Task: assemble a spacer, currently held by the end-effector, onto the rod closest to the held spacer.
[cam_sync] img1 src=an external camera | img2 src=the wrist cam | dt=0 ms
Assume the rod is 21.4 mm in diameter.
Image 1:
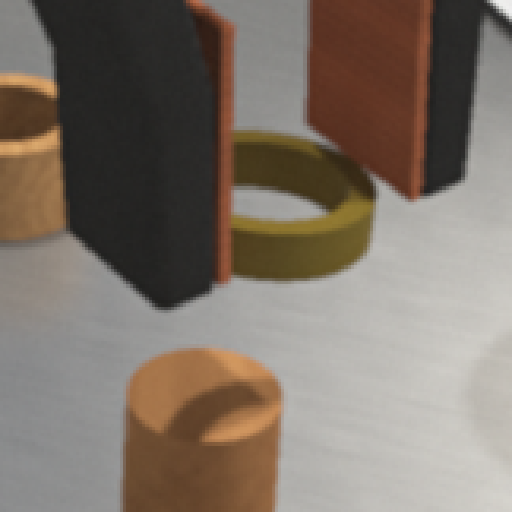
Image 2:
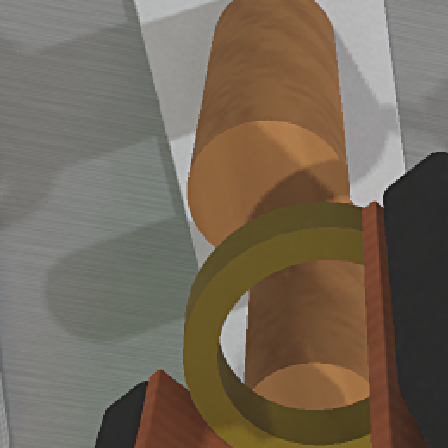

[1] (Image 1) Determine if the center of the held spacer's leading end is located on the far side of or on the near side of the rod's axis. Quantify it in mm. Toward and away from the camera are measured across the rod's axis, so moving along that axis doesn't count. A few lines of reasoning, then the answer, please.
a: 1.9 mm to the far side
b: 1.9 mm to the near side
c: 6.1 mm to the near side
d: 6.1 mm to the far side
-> Image 1: leading end at (259, 227), rod at (205, 394)
Image 2: leading end at (319, 324), rod at (268, 195)
Let g be the gap along the axis, d the offset away from image 1's camera, and s the offset to the right in image 1
s ≈ 5.9 mm
In image 1 it looks 21.6 mm out along the axis: 0.81 g + 0.59 d - 0.01 s = 21.6
In image 2 it looks 13.9 mm out along the axis: 0.46 g - 0.88 d - 0.13 s = 13.9
Solving: g = 28.2 mm, d = -1.9 mm
Answer: b
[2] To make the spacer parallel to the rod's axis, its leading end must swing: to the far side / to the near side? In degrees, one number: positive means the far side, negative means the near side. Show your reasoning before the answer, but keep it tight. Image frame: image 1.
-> Leading end at (259, 227)
10 mm back along its center line: (268, 158)
If it were straight, that would be at (263, 161)
The difference has a component of 3.5 px to the far side
At about 4.02 px/mm, that's 3.5 / 4.02 = 0.9 mm
Its back end leans asin(0.9 / 10) = 5° that way, so its leading end points to the near side
Answer: +5
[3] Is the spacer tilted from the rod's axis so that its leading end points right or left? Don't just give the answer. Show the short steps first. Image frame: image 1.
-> Leading end at (259, 227)
10 mm back along its center line: (268, 158)
If it were straight, that would be at (263, 161)
The difference has a component of 4.5 px right
At about 7.69 px/mm, that's 4.5 / 7.69 = 0.6 mm
Its back end leans asin(0.6 / 10) = 3° that way, so its leading end points left
Answer: left
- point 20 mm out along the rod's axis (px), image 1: (212, 269)
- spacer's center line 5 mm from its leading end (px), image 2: (322, 346)
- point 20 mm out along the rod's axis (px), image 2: (265, 275)
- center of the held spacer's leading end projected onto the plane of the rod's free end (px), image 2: (314, 204)
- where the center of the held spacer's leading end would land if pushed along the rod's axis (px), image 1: (247, 405)
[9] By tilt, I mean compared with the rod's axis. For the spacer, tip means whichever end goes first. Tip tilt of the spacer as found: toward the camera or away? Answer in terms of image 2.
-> As found, the tip is tilted 5° away from the camera.
